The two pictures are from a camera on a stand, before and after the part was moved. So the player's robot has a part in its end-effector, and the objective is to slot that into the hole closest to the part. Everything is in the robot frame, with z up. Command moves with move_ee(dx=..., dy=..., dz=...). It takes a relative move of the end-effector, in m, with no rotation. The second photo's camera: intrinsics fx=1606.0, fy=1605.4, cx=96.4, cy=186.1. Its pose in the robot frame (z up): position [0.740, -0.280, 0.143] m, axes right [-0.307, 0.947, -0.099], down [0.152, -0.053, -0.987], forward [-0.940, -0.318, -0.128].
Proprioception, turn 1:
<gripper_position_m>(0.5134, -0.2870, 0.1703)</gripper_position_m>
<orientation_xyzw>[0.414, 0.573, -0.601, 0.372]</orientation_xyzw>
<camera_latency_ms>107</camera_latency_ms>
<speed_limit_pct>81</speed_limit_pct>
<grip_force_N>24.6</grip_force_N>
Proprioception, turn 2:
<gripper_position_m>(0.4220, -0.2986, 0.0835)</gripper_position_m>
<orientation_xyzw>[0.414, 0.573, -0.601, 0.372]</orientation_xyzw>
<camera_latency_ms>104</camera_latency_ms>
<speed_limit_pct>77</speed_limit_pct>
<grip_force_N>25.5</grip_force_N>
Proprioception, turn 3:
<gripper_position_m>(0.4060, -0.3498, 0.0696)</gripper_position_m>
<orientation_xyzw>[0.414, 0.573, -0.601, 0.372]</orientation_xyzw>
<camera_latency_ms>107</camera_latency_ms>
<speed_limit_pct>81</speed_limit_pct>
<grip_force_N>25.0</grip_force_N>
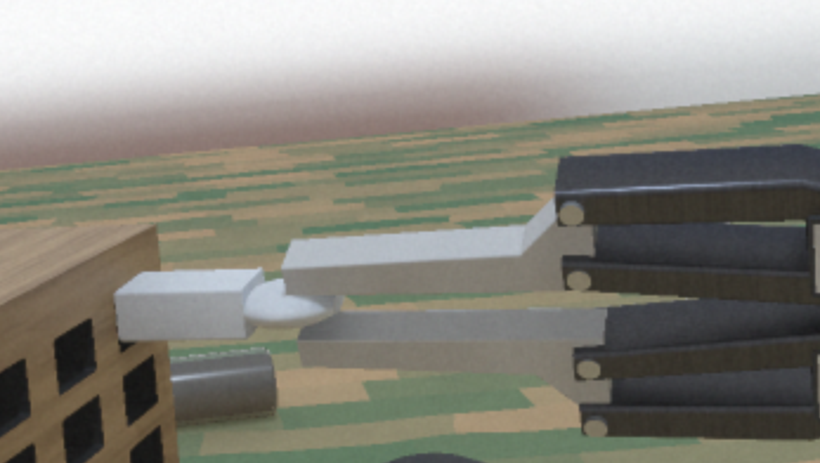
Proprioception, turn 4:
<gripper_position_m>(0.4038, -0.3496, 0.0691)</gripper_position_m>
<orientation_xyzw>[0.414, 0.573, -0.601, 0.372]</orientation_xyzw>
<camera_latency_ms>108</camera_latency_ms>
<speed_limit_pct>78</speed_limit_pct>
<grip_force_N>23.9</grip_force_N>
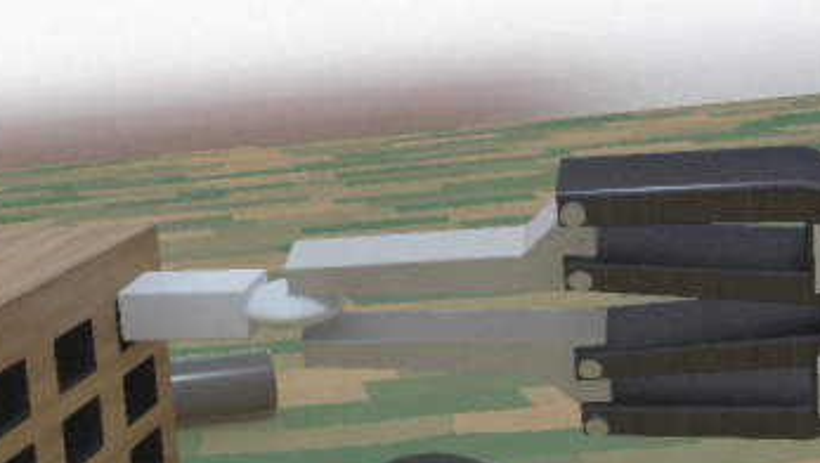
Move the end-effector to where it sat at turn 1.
move_ee(dx=0.1096, dy=0.0626, dz=0.1012)
